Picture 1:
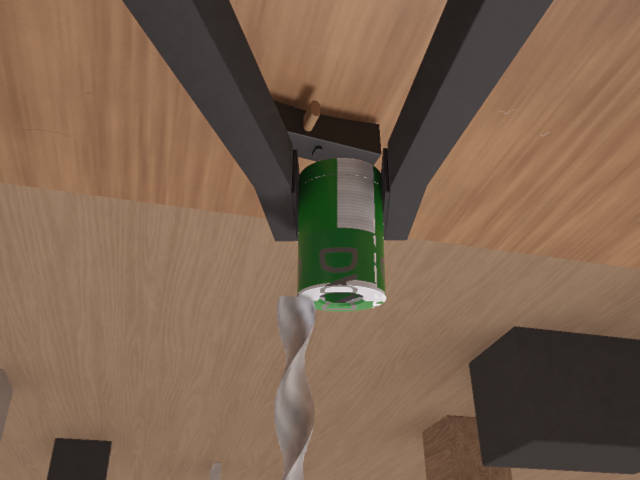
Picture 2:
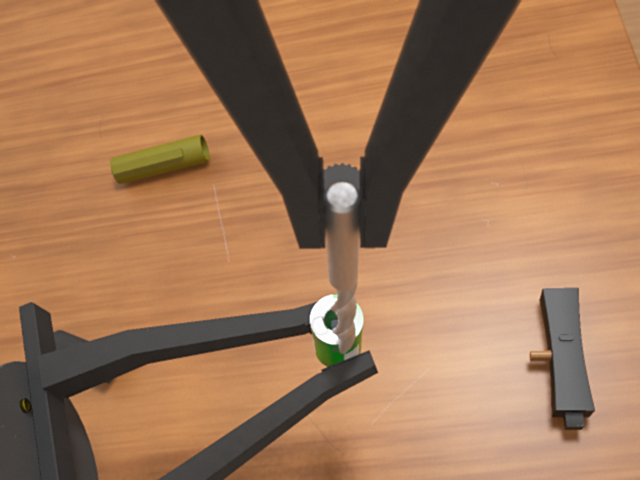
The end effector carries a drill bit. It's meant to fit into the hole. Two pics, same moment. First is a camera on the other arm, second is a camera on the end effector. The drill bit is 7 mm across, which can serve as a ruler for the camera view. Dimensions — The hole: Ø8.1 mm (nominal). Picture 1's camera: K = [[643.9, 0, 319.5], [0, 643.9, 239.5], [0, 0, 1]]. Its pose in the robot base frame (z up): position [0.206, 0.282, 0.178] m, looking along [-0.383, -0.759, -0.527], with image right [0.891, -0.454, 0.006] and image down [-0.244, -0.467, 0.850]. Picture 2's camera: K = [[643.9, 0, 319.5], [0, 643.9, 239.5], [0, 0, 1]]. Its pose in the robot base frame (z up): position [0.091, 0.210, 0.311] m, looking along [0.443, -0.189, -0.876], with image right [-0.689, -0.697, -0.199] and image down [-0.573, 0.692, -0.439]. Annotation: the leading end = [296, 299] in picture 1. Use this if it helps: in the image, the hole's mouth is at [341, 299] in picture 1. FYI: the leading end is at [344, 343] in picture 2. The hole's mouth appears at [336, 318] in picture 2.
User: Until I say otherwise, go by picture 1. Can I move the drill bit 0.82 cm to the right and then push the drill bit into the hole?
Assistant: Yes. It's already straight, so go ahead.

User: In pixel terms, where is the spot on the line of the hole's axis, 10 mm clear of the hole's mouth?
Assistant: [341, 353]

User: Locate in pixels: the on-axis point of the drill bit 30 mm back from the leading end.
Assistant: [293, 474]

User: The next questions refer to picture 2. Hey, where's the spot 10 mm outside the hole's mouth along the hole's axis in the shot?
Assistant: [336, 306]

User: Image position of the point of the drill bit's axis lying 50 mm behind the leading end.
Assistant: [343, 269]

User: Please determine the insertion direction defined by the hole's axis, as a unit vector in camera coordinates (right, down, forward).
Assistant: [0.04, 0.48, 0.87]

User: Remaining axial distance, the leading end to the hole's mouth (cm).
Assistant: 0.01 cm

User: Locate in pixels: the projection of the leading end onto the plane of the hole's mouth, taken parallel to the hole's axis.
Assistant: [344, 343]

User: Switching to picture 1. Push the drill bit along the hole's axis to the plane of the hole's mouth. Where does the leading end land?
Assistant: [296, 298]

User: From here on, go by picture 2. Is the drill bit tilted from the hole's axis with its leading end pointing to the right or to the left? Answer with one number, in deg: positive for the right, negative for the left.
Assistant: 0
